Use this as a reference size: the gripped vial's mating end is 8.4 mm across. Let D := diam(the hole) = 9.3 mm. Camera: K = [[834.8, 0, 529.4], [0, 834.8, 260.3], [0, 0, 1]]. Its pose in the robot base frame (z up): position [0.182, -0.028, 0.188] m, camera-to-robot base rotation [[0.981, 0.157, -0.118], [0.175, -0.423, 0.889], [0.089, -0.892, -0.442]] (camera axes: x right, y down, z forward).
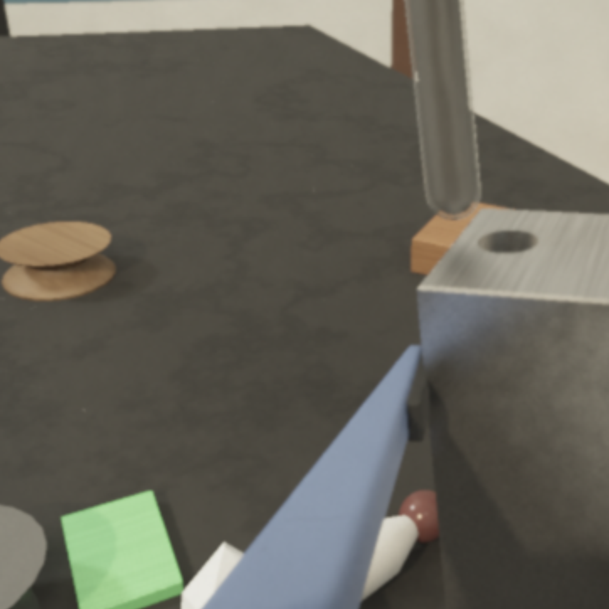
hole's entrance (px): (508, 241)
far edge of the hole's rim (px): (506, 230)
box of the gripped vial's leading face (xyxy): [443, 216, 468, 221]
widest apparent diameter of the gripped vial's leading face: 25 px
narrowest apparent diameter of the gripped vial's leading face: 5 px
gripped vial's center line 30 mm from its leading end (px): (436, 15)
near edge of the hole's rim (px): (509, 253)
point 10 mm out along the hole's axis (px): (505, 178)
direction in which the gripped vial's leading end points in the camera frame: [0.07, 0.96, 0.27]
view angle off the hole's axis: 68 degrees
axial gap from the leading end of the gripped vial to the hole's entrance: 2.9 mm
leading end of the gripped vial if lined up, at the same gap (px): (507, 223)
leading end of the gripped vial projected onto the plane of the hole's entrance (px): (456, 236)
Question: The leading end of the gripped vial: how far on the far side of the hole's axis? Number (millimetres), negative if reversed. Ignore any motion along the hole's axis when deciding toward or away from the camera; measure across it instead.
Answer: +3.2
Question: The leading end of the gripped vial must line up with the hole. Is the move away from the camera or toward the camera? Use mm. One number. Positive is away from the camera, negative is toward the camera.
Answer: -3.2
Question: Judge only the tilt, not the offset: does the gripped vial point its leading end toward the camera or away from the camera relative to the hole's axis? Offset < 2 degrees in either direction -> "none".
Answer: toward
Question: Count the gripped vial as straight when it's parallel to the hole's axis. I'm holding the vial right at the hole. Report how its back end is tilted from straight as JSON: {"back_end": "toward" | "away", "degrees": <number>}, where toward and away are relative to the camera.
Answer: {"back_end": "away", "degrees": 8}
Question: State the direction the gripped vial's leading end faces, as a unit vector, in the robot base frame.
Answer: [0.19, -0.16, -0.97]
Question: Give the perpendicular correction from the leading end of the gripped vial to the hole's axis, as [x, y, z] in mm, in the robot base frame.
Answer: [8.3, -1.2, 1.1]
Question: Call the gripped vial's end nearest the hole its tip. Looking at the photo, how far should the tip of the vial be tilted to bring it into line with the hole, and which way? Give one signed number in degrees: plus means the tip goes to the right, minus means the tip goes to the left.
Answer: -2°
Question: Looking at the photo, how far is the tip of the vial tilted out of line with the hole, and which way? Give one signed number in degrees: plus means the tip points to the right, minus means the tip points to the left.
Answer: 2°
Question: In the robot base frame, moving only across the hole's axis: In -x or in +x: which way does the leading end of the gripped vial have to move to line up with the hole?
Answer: +x
